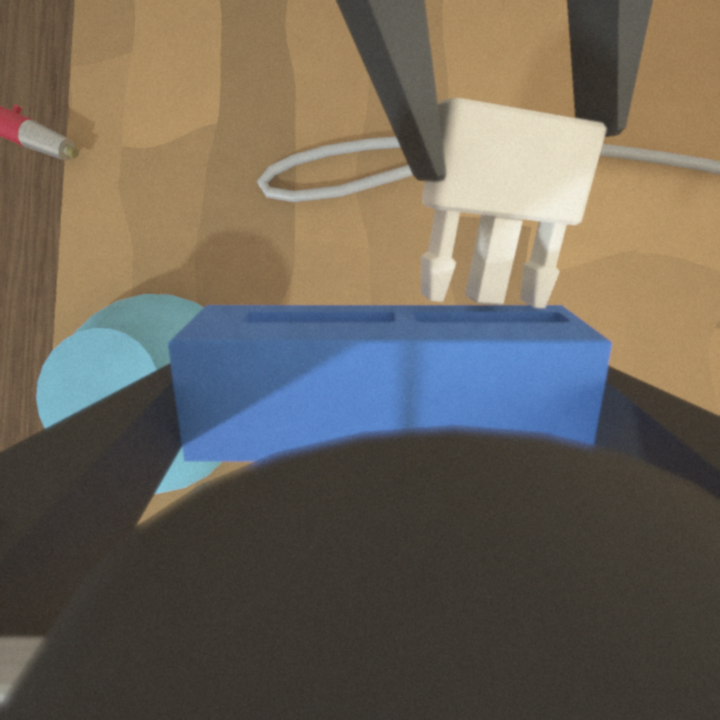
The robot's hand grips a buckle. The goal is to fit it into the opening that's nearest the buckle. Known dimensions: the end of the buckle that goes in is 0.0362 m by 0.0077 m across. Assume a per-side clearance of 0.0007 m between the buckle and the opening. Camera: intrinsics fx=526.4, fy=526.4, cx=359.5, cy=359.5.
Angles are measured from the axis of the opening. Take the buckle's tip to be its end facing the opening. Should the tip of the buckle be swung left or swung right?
It should be swung right.
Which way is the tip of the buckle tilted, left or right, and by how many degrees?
Left, 7 degrees
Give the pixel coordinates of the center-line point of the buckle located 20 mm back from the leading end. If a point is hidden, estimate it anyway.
[500, 222]
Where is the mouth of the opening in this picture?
[490, 316]
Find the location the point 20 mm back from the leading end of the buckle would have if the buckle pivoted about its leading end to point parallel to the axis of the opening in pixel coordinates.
[490, 221]
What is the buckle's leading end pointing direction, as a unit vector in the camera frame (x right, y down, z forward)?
[-0.13, 0.93, 0.35]
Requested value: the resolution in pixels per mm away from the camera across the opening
1.1
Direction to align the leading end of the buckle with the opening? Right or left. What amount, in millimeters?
2.0 mm right
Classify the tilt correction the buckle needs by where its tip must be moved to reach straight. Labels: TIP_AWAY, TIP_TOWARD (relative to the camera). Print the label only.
TIP_AWAY
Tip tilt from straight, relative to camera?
2° toward the camera.
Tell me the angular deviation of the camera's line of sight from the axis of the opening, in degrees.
74
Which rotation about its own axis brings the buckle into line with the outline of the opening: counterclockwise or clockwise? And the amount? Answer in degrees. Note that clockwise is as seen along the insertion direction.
14° clockwise
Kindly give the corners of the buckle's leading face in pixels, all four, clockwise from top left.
[419, 292], [530, 300], [546, 308], [430, 300]
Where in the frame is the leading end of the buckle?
[483, 300]
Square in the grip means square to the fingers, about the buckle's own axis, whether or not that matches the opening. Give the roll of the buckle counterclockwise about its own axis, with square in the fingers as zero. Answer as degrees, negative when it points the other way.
-2
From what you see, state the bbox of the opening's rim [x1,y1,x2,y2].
[412, 311, 572, 322]
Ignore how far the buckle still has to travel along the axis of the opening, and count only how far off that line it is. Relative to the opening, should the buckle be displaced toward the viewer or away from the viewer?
Toward the viewer
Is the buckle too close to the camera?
No.
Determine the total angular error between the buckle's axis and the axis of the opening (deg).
7
